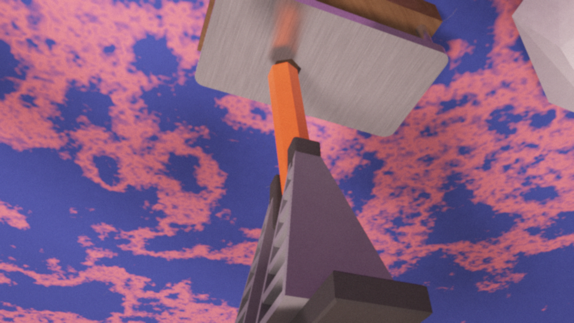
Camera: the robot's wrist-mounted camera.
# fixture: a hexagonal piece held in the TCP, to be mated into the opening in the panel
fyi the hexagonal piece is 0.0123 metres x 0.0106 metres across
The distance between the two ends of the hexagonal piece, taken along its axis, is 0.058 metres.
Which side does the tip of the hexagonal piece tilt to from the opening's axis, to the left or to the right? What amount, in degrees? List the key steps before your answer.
Tip at (282, 73)
30 mm back along its center line: (291, 130)
If it were straight, that would be at (282, 123)
The difference has a component of 8.9 px to the right
At about 2.73 px/mm, that's 8.9 / 2.73 = 3.3 mm
Its tail end leans asin(3.3 / 30) = 6° that way, so its tip points to the left
Final answer: 6 deg left

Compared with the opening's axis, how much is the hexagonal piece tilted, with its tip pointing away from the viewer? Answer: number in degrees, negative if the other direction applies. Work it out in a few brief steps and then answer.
If it were straight, the hexagonal piece would be seen about 37° from end-on
It's seen about 45° from end-on
Its tail end leans 45 - 37 = 8° away from the viewer, so its tip points toward the viewer
Final answer: -8

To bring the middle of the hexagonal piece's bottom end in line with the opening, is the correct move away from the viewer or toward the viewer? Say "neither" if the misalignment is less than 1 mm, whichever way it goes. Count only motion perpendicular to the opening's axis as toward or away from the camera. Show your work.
Tip at (282, 73), opening at (286, 70)
Gap along the axis ≈ 5.5 mm
Pushed straight in, it lands at (282, 64)
Its miss has a component of 5.8 px toward the viewer
Scale that way ≈ 1.97 px/mm
Offset = 5.8 / 1.97 = 2.9 mm
Final answer: away

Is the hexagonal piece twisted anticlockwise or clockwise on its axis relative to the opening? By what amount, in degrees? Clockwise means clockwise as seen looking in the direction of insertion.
2 deg anticlockwise

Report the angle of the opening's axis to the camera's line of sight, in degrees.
37
